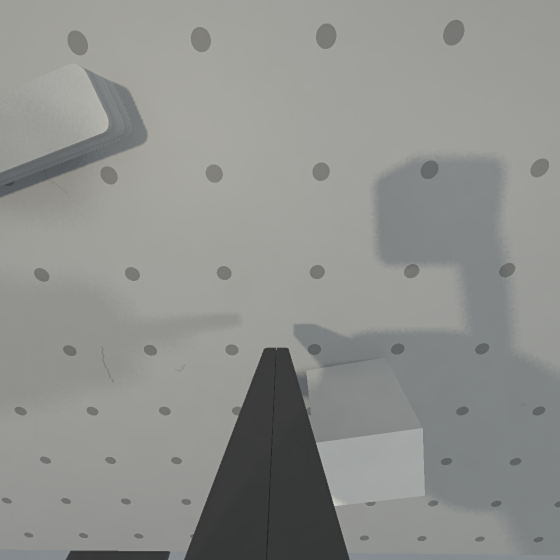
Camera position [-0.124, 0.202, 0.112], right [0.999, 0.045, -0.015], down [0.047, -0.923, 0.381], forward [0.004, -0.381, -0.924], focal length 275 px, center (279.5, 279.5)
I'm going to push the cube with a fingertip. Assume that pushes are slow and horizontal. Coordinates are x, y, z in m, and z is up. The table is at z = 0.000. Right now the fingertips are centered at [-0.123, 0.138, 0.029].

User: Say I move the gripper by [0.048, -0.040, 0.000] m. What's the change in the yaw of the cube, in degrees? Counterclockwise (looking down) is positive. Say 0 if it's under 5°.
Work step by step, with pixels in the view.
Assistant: The push goes from [276, 353] to [386, 435].
In the view, it goes mostly right.
The center of mass is at [359, 426]. Projected to the push's height, it's at [364, 444].
The push's line passes above the center of mass.
Pushing right, above the center of mass, turns it clockwise.
Answer: -20

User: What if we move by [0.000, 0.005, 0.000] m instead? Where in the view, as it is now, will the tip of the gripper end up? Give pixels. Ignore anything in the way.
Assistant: [277, 342]

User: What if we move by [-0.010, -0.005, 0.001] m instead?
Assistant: [249, 364]

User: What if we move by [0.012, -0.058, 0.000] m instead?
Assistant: [298, 459]

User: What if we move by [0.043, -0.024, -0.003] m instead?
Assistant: [380, 401]
